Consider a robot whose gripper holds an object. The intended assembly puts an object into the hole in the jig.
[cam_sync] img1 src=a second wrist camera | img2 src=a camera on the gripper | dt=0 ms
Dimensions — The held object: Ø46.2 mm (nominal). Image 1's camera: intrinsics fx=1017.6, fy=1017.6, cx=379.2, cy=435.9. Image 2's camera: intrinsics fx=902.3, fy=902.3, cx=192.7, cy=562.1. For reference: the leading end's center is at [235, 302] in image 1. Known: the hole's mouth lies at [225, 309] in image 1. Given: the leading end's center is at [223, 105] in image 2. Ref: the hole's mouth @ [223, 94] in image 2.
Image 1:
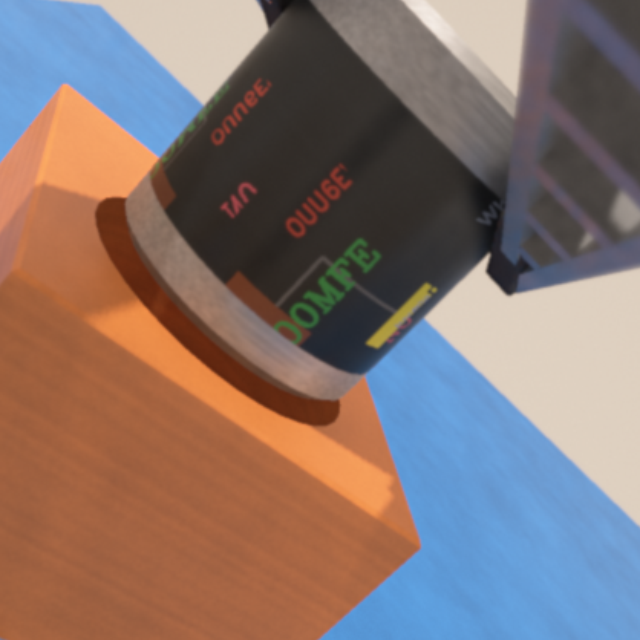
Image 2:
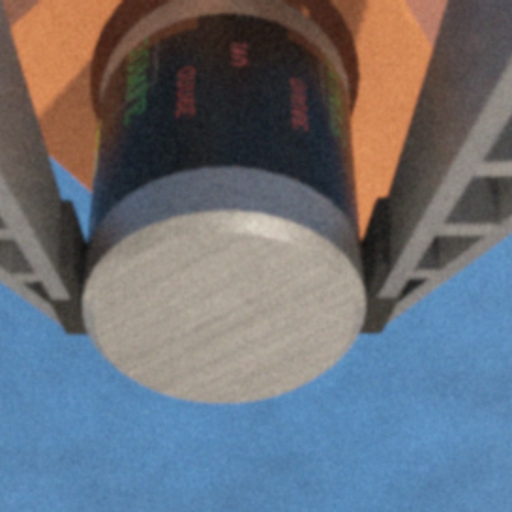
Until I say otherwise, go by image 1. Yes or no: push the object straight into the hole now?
Yes. It's lined up and straight, so slide it straight in.
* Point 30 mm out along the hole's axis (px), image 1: [353, 172]
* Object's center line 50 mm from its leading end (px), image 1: [456, 65]
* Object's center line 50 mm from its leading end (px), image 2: [223, 316]
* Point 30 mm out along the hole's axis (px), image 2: [223, 213]
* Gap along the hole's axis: 1.7 mm
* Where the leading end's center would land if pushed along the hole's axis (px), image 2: [223, 99]
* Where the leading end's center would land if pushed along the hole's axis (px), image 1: [228, 309]

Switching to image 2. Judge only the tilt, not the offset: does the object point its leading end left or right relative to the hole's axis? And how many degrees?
0°
